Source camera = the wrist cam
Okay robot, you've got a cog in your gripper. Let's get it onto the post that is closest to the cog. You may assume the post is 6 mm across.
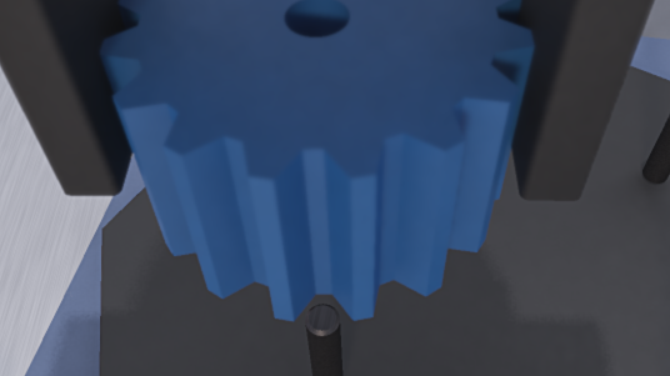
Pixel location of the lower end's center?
[325, 168]
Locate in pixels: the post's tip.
[322, 317]
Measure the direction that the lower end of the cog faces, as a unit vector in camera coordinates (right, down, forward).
[0.03, 0.65, 0.76]
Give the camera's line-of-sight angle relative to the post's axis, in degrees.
27
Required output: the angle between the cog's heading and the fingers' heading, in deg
0
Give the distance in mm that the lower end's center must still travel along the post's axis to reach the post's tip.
44.3 mm
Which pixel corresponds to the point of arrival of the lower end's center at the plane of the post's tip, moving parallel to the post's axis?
[336, 330]
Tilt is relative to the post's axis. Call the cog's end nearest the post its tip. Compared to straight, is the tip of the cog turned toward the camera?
Yes
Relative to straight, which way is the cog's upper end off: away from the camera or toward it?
Its upper end is off away from the camera.
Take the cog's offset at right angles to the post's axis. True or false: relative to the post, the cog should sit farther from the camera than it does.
True
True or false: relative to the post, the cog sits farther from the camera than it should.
False
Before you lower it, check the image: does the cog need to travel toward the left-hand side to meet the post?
Yes
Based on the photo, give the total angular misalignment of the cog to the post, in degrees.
2
